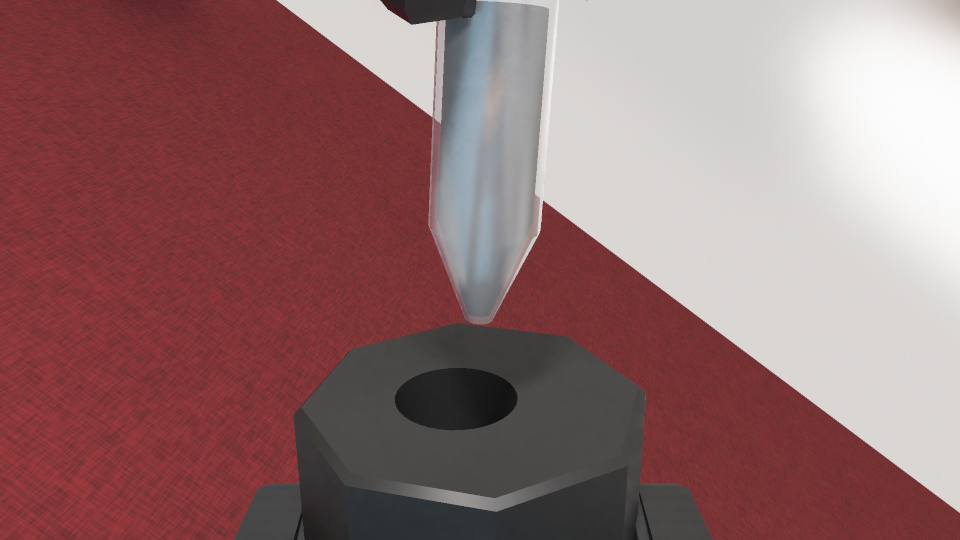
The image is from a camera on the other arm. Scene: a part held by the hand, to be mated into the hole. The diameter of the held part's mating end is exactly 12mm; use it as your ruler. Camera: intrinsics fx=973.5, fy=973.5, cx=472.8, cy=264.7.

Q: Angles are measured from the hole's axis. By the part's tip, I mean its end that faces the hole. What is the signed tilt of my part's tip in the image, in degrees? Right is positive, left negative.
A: -3°
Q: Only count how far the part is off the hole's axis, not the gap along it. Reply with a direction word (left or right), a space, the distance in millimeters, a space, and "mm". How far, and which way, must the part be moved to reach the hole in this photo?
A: left 3 mm
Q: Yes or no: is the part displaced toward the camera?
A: Yes
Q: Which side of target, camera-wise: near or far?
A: Near.
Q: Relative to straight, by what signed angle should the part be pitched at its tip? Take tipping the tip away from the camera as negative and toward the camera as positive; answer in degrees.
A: -3°
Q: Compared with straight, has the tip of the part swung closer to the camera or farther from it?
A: closer
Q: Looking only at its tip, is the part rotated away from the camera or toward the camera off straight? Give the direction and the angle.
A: Toward the camera, 3°
